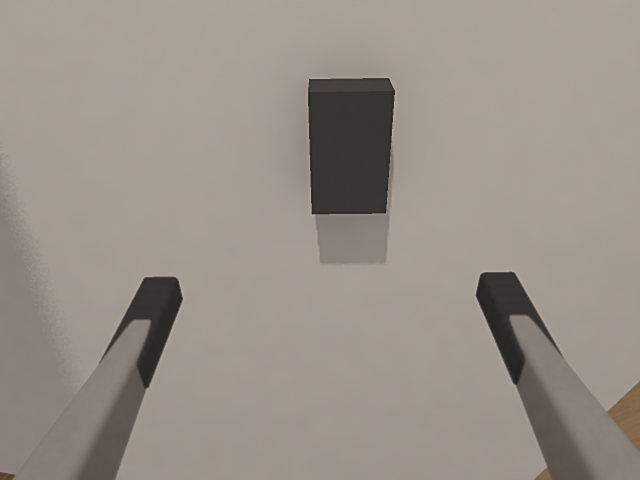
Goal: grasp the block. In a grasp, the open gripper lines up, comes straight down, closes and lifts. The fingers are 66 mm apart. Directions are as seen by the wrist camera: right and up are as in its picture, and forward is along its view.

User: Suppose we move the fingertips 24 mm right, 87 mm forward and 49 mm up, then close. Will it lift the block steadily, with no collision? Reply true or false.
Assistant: true
